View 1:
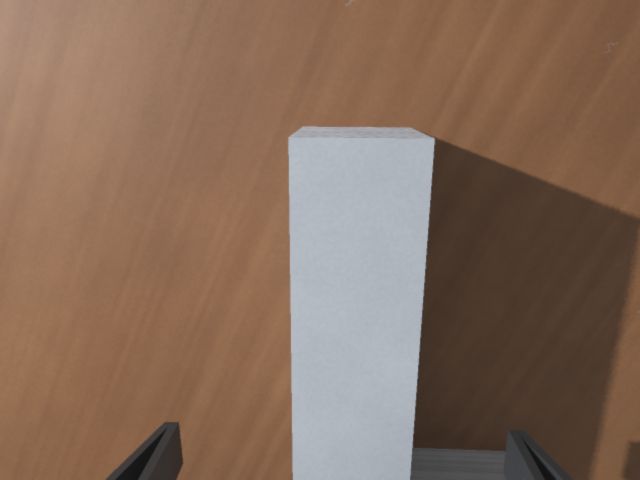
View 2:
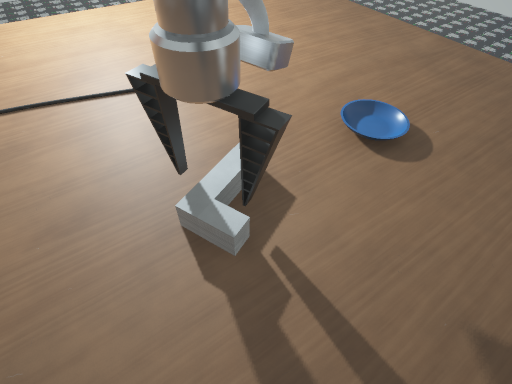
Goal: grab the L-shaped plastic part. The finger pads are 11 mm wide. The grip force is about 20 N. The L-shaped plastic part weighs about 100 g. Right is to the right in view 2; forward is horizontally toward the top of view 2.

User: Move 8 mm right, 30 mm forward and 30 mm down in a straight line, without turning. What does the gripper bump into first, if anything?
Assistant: The table
